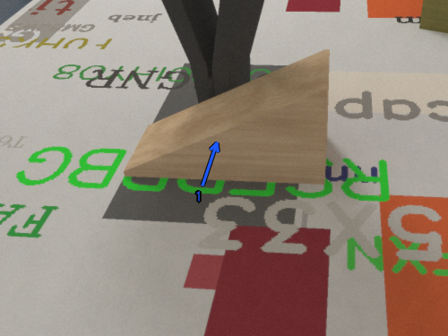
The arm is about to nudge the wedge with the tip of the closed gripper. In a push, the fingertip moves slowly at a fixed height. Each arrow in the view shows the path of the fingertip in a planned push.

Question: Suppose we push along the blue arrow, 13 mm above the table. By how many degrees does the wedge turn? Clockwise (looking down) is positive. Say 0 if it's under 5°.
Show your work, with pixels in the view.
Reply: The push goes from [202, 185] to [216, 143].
In the view, it goes mostly up.
The center of mass is at [256, 128]. Projected to the push's height, it's at [256, 134].
The push's line passes left of the center of mass.
Pushing up, left of the center of mass, turns it clockwise.
Answer: 25
